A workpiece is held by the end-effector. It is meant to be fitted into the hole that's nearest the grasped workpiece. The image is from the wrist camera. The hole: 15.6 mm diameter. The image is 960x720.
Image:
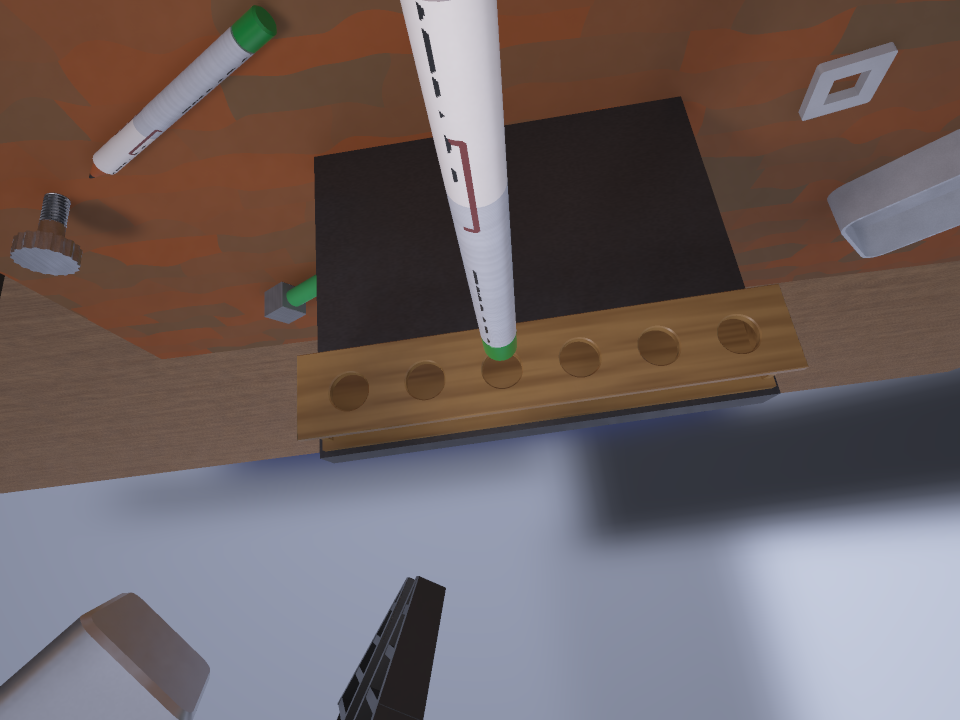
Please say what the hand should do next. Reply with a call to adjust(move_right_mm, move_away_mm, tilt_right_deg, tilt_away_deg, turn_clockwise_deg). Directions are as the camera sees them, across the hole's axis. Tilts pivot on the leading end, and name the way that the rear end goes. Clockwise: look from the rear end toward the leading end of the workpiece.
adjust(-0.6, -0.5, 0, 0, 0)
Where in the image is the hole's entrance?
(502, 368)
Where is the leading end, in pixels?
(500, 345)
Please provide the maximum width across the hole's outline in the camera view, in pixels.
40 px
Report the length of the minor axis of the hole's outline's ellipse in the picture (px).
38 px
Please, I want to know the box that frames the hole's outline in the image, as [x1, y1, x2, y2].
[482, 349, 521, 387]
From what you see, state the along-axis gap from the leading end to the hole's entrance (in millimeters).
24.2 mm
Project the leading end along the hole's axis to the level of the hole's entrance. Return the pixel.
(503, 367)
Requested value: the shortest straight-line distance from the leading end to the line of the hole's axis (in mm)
0.8 mm
